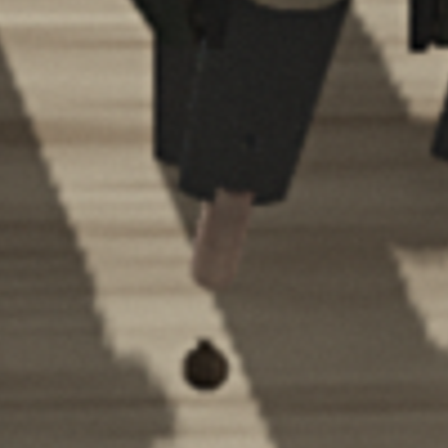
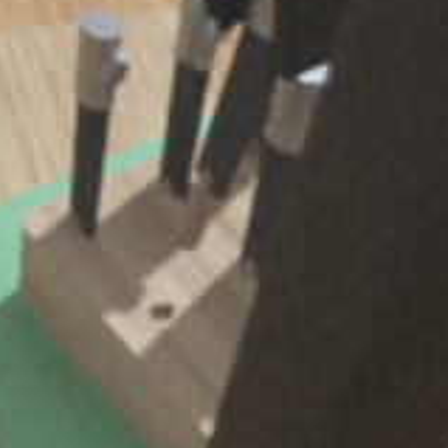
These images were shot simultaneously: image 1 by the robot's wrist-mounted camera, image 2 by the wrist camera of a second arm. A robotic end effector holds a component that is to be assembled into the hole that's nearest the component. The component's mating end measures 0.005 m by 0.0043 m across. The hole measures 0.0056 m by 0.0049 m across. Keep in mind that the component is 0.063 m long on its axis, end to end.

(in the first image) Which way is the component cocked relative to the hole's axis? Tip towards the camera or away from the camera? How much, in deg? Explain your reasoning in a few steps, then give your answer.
Tip at (212, 271)
30 mm back along its center line: (255, 98)
If it were straight, that would be at (227, 132)
The difference has a component of 37.7 px away from the camera
At about 11.1 px/mm, that's 37.7 / 11.1 = 3.4 mm
Its back end leans asin(3.4 / 30) = 7° that way, so its tip points towards the camera
So: 7 deg towards
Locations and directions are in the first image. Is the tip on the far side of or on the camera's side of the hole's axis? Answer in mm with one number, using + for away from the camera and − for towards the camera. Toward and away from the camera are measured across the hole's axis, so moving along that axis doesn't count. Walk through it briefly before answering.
The first image: tip at (212, 271), hole at (205, 368)
The second image: tip at (187, 243), hole at (160, 311)
Let g be the gap along the axis, d the offset away from the first image's camera, and s the offset to the right in the first image
s ≈ -0.4 mm
In the first image it looks 8.9 mm out along the axis: 0.33 g + 0.95 d = 8.9
In the second image it looks 13.4 mm out along the axis: 0.7 g + 0.39 d - 0.59 s = 13.4
Solving: g = 16.8 mm, d = 3.5 mm
So: 3.5
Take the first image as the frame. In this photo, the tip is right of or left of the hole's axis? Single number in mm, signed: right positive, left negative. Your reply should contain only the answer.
-0.4
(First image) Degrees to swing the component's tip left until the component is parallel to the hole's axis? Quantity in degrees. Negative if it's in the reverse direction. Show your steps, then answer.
Tip at (212, 271)
30 mm back along its center line: (255, 98)
If it were straight, that would be at (227, 132)
The difference has a component of 23.8 px right
At about 12.31 px/mm, that's 23.8 / 12.31 = 1.9 mm
Its back end leans asin(1.9 / 30) = 4° that way, so its tip points left
So: -4
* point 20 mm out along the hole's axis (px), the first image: (214, 295)
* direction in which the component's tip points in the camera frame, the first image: [-0.14, 0.61, 0.78]
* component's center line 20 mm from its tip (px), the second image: (218, 160)
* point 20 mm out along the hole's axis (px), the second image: (174, 237)
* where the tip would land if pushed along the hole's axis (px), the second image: (175, 305)
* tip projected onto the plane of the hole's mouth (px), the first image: (205, 333)
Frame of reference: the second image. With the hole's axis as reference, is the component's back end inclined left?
no
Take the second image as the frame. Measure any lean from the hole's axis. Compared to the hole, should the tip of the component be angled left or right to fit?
Right.
